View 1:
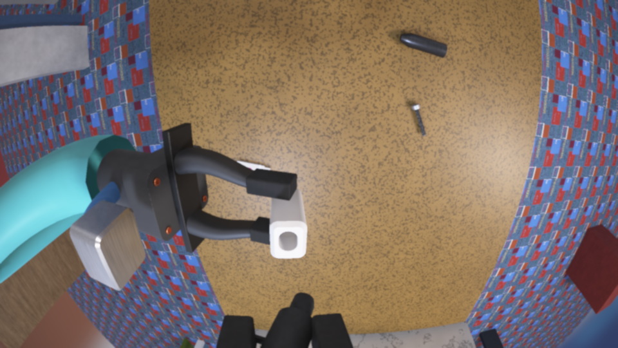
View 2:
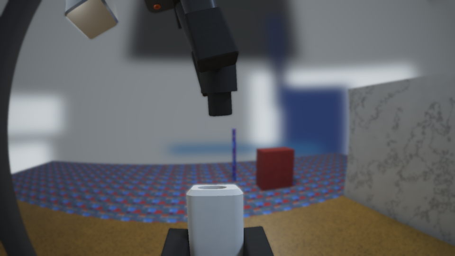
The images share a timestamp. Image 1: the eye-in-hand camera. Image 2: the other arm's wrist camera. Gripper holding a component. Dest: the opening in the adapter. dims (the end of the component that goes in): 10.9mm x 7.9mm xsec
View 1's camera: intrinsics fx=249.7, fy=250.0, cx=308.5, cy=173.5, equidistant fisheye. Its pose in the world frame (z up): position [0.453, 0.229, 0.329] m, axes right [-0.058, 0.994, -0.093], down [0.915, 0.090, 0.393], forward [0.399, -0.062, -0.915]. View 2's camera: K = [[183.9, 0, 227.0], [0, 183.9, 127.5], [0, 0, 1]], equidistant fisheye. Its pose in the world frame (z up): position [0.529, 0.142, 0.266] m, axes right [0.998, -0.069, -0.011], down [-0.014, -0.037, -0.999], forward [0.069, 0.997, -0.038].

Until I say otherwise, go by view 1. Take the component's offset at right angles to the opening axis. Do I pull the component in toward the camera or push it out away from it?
Pull it in toward the camera, 5 mm.

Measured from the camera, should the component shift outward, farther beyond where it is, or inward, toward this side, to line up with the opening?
Inward

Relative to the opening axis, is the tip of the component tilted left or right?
right

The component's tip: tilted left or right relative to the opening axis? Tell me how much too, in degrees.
right, 21°

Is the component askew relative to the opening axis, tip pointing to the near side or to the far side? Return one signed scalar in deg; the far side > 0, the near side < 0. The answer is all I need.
6

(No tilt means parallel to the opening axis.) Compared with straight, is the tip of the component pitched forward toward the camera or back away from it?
The tip is pitched back away from the camera.

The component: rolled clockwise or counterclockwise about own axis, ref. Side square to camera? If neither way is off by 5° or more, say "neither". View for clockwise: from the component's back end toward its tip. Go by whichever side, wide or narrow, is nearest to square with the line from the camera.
counterclockwise
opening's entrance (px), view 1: [288, 241]
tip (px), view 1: [304, 301]
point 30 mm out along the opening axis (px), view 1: [291, 291]
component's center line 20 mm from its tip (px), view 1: [287, 342]
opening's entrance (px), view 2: [212, 187]
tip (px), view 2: [220, 114]
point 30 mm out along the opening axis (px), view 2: [211, 116]
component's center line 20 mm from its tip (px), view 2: [218, 71]
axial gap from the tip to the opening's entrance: 32 mm
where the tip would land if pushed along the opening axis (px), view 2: [221, 185]
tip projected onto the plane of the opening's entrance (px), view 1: [298, 248]

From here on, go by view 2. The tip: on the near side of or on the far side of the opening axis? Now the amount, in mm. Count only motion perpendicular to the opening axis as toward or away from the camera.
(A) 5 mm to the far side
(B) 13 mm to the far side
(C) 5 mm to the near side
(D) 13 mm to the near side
A
